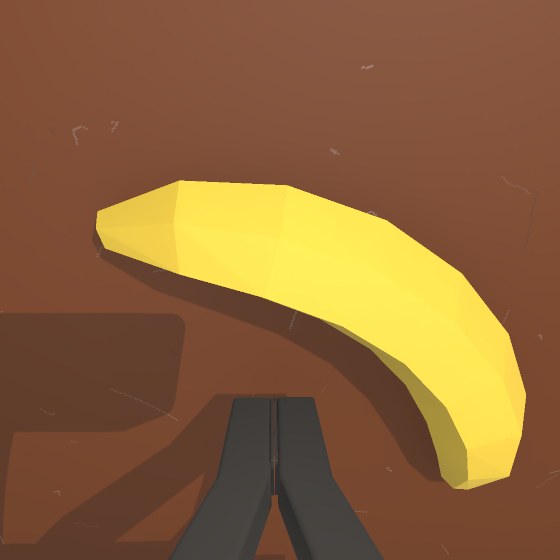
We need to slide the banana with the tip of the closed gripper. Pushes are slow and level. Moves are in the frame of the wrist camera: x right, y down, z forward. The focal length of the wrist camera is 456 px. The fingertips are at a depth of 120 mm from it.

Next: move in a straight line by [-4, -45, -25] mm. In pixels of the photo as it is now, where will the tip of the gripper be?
[253, 231]

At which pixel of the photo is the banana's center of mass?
[387, 331]

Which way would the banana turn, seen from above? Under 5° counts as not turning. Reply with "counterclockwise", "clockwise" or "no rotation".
clockwise
